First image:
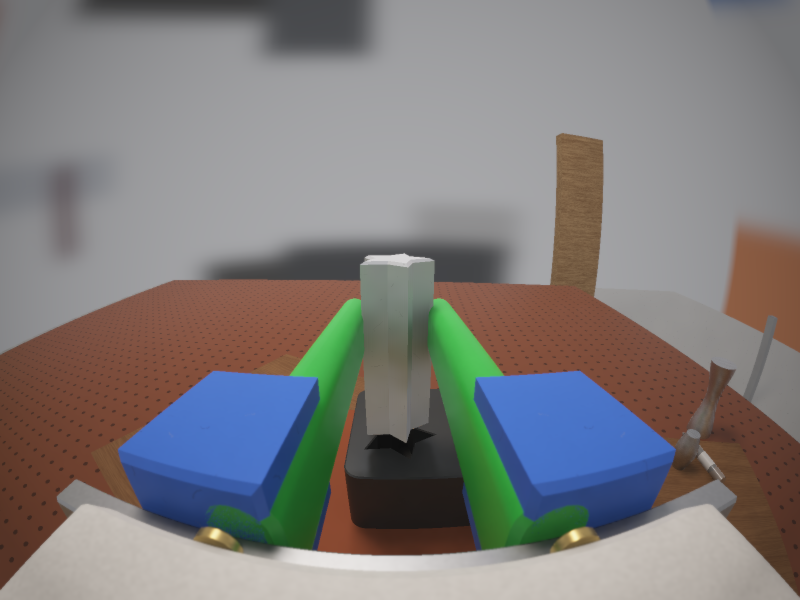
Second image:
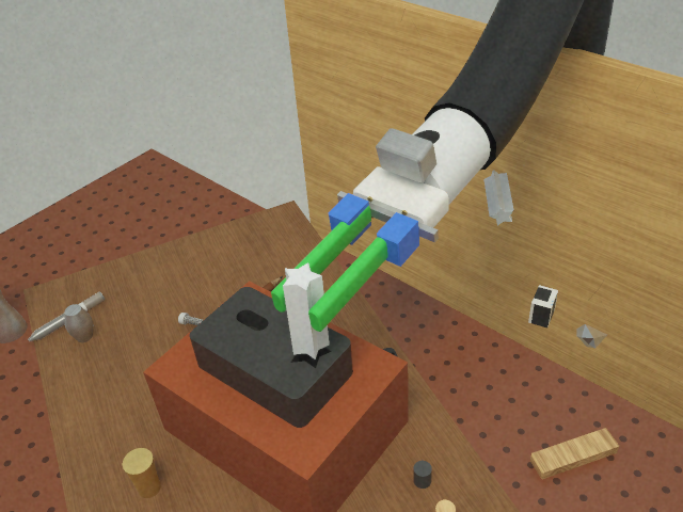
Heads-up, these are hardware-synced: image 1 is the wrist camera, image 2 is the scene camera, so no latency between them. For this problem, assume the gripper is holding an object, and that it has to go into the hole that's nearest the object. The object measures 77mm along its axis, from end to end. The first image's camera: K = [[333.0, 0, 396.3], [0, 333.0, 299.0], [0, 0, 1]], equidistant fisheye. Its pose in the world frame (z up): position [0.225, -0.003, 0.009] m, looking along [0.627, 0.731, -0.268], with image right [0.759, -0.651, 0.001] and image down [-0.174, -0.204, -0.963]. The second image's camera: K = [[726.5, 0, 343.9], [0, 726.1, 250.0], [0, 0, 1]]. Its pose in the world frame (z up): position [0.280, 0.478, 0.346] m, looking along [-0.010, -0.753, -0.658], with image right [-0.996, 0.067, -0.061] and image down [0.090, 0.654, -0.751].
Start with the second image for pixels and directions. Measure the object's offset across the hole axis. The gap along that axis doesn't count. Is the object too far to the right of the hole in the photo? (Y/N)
Y

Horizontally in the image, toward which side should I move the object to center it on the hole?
The left.

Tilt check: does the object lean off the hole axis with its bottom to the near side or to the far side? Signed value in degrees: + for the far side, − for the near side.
0

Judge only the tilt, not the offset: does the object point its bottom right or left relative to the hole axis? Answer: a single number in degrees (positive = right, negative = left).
0
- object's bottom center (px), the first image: [395, 425]
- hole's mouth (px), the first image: [397, 434]
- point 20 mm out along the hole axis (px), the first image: [397, 400]
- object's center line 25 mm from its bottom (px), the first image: [395, 379]
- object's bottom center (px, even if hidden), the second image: [310, 346]
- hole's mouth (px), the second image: [309, 351]
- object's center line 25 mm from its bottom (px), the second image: [307, 324]
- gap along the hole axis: 6.3 mm
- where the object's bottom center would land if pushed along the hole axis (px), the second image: [310, 351]
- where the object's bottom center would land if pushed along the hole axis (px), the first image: [395, 435]

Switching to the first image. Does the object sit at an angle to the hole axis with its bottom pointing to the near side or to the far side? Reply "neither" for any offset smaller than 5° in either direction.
neither

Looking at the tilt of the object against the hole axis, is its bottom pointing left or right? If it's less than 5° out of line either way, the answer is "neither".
neither

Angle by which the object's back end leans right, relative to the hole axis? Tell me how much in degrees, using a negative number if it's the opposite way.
0
